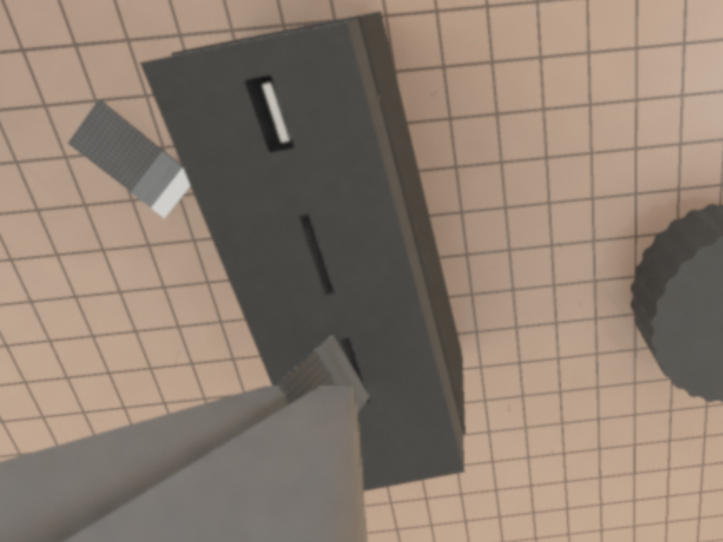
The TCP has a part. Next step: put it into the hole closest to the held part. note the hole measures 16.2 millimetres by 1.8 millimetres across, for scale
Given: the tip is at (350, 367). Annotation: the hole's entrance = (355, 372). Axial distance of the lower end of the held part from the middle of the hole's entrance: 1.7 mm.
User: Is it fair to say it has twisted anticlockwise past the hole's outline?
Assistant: Yes
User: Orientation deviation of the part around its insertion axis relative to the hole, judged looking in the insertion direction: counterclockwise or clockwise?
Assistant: counterclockwise
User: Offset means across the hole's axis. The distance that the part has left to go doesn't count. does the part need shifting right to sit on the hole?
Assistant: yes
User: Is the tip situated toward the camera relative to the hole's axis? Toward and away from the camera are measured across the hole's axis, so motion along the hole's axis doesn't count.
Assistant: Yes
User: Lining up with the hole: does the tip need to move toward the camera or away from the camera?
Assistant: Away
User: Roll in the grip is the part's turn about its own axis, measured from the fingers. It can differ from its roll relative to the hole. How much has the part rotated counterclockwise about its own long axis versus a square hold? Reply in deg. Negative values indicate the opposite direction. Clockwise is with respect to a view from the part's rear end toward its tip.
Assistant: 24
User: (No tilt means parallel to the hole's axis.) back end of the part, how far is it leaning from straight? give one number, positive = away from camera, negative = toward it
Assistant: -5°
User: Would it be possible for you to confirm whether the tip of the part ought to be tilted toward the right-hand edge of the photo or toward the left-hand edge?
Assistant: It ought to be tilted toward the left-hand edge.
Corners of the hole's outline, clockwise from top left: (340, 339), (348, 337), (370, 402), (362, 404)
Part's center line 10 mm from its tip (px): (334, 384)
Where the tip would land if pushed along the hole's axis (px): (351, 363)
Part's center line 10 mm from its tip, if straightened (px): (343, 390)
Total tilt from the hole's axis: 13°
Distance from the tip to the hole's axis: 2.2 mm
